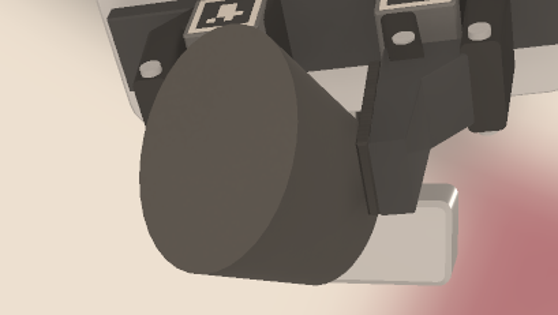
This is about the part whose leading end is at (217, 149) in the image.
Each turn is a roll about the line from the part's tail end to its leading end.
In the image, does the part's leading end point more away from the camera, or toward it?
toward
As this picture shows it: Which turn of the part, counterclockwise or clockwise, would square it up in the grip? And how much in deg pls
counterclockwise, 17°
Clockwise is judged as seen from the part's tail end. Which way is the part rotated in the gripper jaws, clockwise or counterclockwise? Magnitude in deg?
counterclockwise, 17°
